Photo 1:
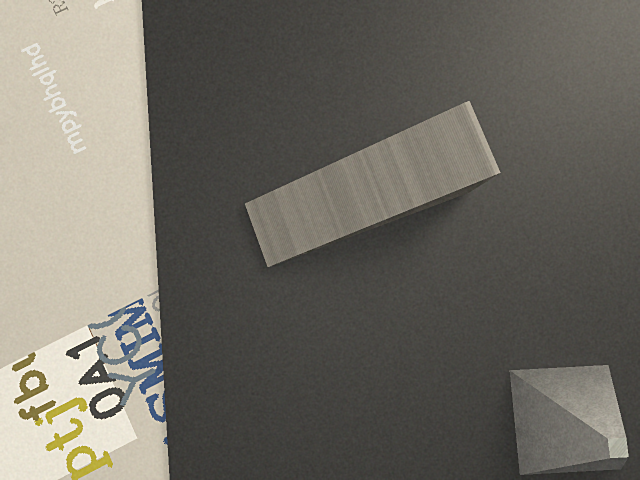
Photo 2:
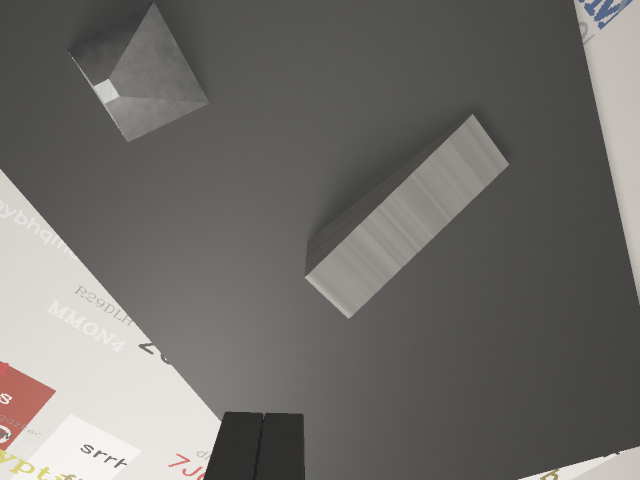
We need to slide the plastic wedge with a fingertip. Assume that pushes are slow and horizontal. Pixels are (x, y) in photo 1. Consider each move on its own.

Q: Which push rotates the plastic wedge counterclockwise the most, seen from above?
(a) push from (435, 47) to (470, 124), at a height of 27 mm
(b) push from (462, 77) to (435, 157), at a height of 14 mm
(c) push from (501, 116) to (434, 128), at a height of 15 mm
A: (c)

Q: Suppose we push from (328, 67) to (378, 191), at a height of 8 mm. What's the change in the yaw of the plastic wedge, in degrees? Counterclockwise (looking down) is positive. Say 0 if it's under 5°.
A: 29

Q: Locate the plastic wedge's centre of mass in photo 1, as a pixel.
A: (389, 182)

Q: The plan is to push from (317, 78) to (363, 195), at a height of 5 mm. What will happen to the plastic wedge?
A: It slides, and turns counterclockwise by about 30° (seen from above).

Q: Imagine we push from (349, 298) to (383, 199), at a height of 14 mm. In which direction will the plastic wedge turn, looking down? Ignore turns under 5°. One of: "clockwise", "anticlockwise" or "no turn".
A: clockwise

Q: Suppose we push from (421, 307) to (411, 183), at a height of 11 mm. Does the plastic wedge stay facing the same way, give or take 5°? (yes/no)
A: no

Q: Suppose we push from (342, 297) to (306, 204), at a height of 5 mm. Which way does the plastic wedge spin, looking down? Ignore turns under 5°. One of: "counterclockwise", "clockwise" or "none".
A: clockwise

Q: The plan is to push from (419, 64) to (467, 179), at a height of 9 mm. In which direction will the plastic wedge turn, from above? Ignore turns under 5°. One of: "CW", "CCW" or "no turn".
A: CW

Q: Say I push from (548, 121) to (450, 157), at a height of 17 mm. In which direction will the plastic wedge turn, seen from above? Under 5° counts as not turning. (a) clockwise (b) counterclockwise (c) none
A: c

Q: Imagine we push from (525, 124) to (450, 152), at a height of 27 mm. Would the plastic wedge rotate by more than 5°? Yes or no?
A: No

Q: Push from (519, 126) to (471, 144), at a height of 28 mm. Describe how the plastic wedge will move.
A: It slides along with almost no turn.

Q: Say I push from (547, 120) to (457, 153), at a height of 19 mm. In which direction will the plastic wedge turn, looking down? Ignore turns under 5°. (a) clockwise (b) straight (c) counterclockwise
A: b

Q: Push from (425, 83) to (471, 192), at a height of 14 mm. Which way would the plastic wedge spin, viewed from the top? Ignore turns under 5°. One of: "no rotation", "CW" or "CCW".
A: CW
